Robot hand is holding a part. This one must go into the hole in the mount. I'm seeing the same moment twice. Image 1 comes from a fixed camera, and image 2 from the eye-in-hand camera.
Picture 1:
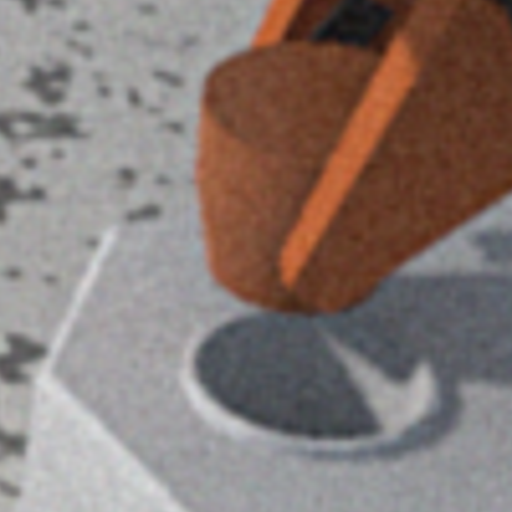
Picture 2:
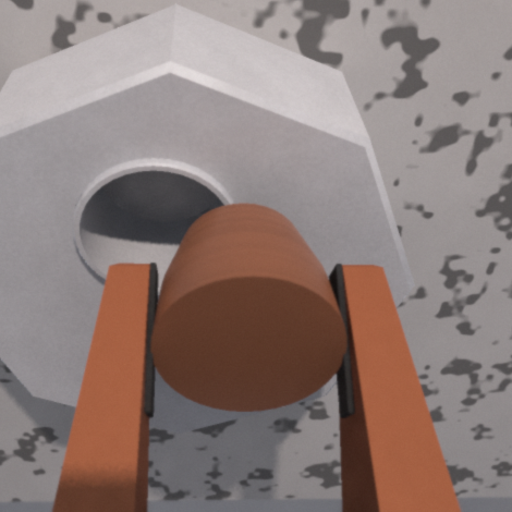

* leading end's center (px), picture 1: (293, 268)
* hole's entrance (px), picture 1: (311, 374)
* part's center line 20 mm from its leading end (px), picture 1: (318, 132)
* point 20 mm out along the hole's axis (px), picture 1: (337, 239)
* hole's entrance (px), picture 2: (156, 235)
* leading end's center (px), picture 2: (241, 252)
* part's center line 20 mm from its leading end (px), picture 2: (247, 330)
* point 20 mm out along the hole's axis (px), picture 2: (149, 307)
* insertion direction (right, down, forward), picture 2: [0.00, -0.56, 0.83]
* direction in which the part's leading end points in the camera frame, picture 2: [0.00, -0.56, 0.83]
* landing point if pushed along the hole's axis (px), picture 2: (240, 234)
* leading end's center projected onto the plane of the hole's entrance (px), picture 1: (286, 304)
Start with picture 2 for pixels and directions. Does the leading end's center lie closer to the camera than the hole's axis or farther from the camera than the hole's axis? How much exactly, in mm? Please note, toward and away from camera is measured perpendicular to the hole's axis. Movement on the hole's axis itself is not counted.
0 mm
